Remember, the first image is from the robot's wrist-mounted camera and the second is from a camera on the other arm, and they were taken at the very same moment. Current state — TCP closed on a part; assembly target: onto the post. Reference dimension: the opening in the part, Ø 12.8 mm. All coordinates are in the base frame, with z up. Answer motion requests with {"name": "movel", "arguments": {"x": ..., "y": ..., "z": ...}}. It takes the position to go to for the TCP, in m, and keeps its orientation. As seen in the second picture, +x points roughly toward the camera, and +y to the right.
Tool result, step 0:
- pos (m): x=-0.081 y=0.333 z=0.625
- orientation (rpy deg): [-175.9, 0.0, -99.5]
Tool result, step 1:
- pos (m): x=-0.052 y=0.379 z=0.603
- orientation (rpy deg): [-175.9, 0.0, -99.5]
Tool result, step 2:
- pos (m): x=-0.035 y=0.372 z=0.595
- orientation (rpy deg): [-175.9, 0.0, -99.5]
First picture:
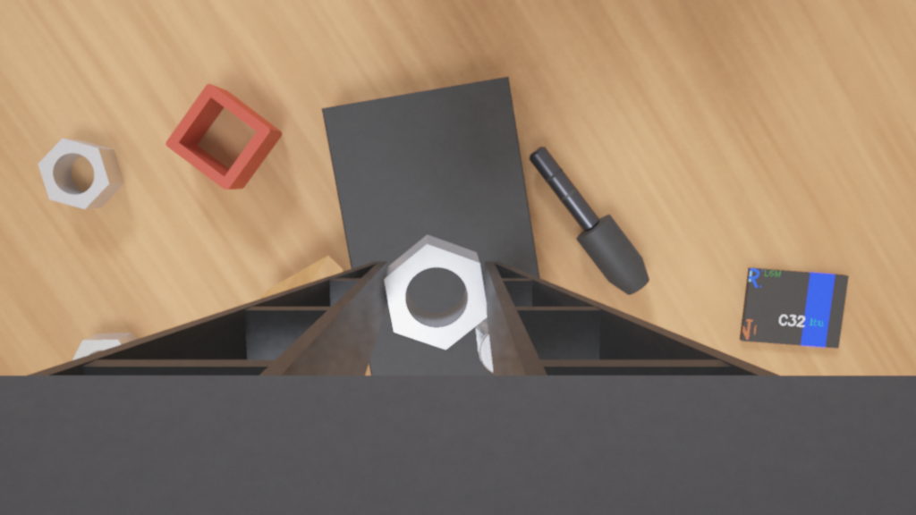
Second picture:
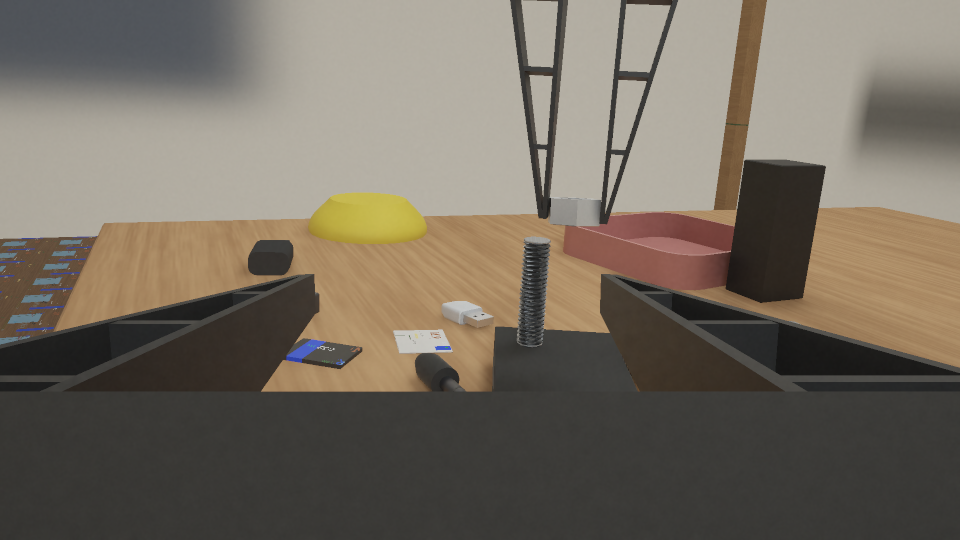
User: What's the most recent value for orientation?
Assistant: [-175.9, 0.0, -99.5]
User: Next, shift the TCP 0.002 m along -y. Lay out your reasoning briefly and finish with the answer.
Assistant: Now at x=-0.035 y=0.372 z=0.595
Move by x=0.000 y=-0.002 z=0.000
x: -0.035 + 0.000 = -0.035
y: 0.372 - 0.002 = 0.370
z: 0.595 + 0.000 = 0.595
So: {"name": "movel", "arguments": {"x": -0.035, "y": 0.370, "z": 0.595}}
